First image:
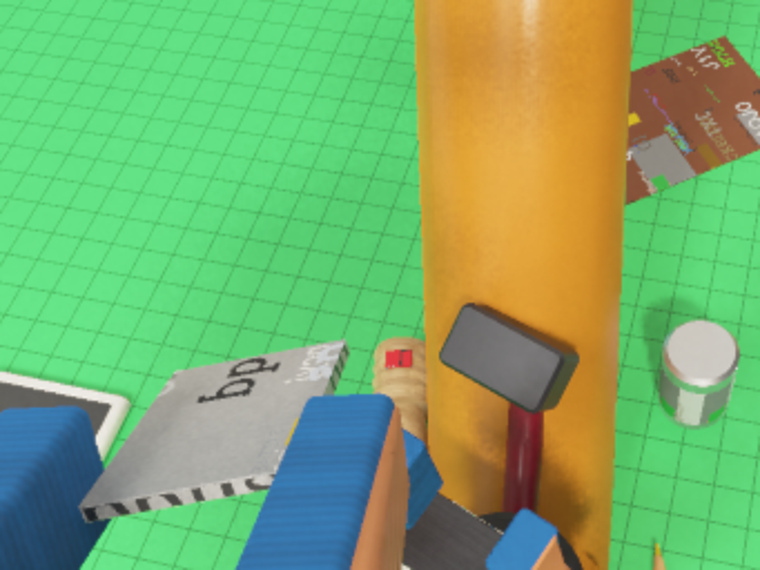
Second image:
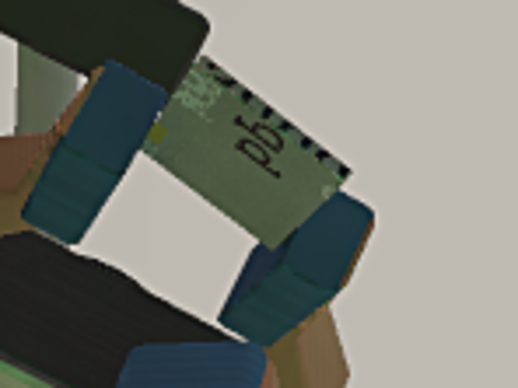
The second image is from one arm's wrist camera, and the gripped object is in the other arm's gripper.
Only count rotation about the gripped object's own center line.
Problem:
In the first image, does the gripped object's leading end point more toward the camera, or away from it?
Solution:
away
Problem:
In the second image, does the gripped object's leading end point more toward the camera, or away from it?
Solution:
toward
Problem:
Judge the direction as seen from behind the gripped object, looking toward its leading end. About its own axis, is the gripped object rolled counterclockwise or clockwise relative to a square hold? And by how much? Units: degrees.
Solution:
9° counterclockwise
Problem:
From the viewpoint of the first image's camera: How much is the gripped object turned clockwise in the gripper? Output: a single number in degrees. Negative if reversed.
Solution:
-9
